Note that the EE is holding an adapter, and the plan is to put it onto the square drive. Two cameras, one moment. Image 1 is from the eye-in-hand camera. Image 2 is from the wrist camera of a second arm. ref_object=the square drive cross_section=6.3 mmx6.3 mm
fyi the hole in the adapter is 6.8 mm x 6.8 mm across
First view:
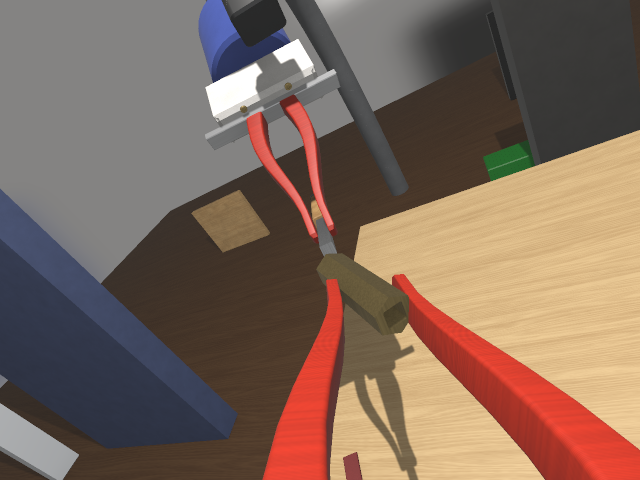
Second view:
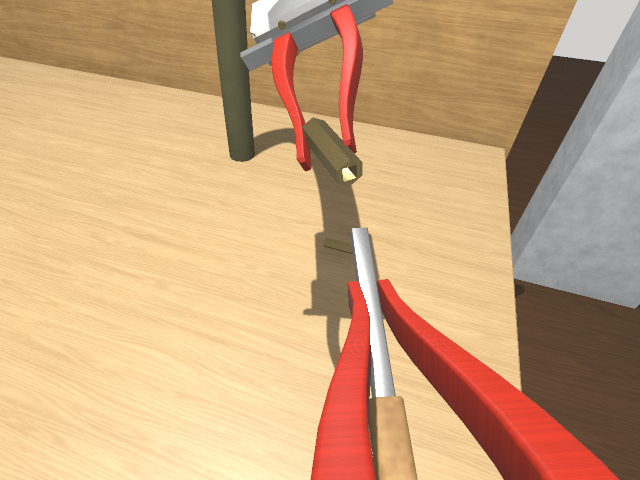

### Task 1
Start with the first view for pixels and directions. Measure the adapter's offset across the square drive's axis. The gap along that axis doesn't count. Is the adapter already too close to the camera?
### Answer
Yes
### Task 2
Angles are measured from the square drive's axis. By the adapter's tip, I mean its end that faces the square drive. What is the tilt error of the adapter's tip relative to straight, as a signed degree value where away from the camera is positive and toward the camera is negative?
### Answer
-7°
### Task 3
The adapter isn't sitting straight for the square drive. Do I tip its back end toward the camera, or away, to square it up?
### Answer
Toward
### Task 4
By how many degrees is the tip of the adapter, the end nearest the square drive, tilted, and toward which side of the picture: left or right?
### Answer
21° to the left
